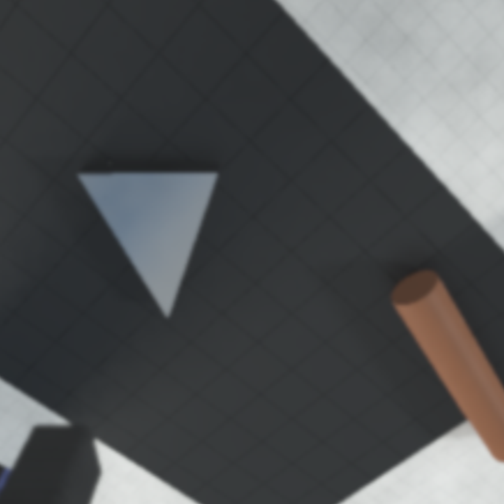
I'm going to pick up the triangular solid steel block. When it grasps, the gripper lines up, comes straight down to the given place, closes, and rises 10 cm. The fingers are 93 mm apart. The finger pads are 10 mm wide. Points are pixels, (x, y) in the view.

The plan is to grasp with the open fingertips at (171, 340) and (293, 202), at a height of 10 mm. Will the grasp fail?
Yes.
